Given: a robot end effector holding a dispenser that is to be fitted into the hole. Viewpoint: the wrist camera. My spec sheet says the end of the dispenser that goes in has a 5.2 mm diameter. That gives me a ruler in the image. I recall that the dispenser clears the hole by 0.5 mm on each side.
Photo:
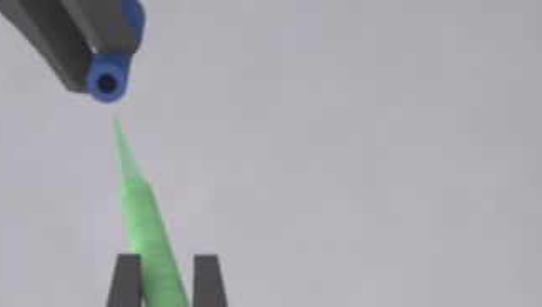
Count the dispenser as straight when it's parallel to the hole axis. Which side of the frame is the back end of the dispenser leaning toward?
Right

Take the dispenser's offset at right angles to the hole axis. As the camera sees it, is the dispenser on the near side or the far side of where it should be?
the near side

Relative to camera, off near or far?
Near

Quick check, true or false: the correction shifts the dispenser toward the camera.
False

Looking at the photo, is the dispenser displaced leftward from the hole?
No

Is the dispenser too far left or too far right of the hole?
right

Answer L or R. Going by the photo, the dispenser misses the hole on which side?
R
